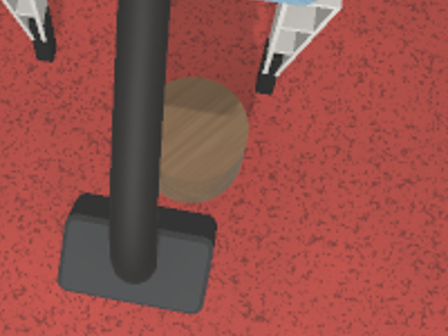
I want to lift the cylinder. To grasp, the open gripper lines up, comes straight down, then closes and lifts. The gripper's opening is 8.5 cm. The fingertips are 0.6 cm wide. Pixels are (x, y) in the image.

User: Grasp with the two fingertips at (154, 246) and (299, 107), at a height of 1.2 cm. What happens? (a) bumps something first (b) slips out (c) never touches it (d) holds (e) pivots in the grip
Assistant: b
